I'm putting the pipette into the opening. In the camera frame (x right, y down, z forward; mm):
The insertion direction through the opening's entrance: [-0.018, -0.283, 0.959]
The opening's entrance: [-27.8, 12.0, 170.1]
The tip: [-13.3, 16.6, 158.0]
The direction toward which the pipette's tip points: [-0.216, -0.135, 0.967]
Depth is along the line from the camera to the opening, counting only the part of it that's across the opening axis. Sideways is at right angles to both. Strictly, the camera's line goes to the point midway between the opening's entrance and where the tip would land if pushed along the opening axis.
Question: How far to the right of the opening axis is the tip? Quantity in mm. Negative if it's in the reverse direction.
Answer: 14.0
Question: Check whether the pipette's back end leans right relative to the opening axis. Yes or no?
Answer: Yes
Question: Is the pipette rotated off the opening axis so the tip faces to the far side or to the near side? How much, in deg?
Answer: Far side, 11°
